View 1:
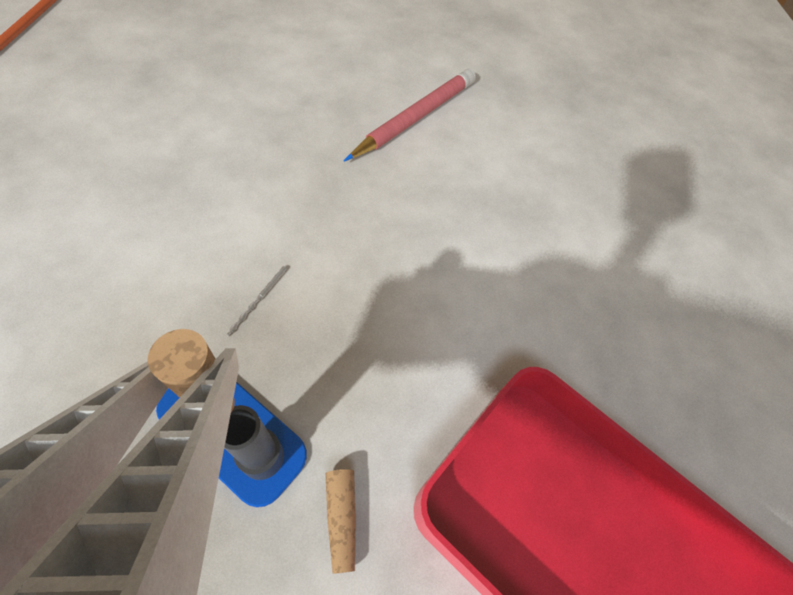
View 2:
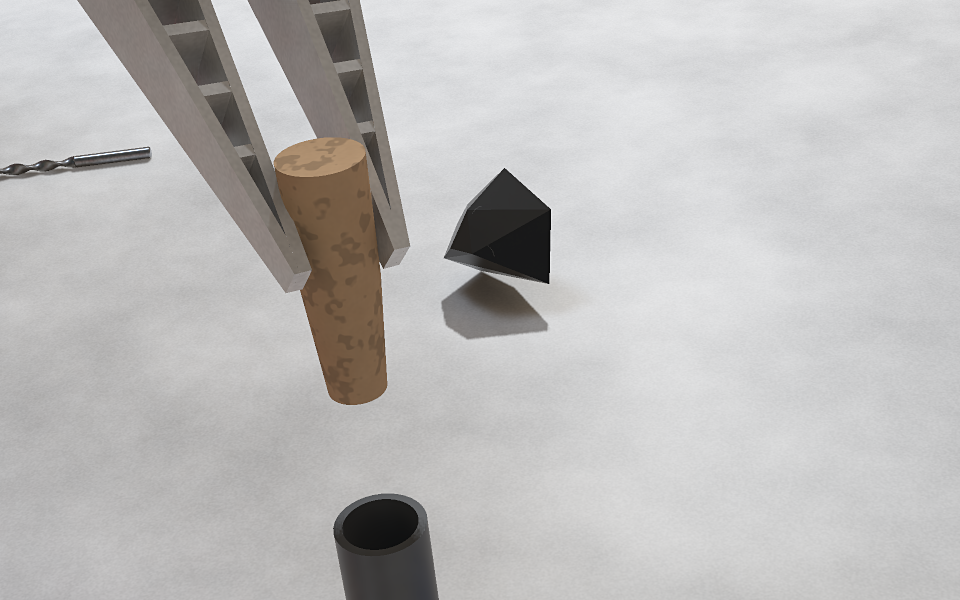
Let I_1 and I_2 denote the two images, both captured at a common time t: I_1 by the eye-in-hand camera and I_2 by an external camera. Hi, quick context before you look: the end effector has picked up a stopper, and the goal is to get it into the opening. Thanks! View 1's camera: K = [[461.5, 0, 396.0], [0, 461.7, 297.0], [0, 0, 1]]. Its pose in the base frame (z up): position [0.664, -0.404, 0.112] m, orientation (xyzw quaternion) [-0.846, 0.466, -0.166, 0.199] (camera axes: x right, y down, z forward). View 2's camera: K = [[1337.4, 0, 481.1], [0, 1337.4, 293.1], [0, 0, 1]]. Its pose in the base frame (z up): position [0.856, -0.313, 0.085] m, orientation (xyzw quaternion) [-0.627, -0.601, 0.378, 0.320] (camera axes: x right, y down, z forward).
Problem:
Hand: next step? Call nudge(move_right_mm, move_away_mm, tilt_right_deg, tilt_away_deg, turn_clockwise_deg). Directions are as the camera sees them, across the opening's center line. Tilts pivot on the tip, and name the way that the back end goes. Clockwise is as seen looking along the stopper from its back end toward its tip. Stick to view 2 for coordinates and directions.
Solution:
nudge(0.0, 0.0, 0, 0, 0)
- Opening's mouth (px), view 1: [237, 427]
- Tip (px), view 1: [219, 404]
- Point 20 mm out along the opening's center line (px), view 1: [225, 412]
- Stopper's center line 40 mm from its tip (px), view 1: [179, 356]
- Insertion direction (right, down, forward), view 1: [-0.09, 0.49, 0.87]
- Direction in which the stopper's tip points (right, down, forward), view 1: [-0.09, 0.49, 0.87]
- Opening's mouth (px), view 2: [380, 523]
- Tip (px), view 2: [357, 387]
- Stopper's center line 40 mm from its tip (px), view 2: [320, 163]
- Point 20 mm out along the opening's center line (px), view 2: [364, 430]
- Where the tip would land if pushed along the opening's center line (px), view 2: [380, 523]
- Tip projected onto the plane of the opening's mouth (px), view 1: [237, 427]
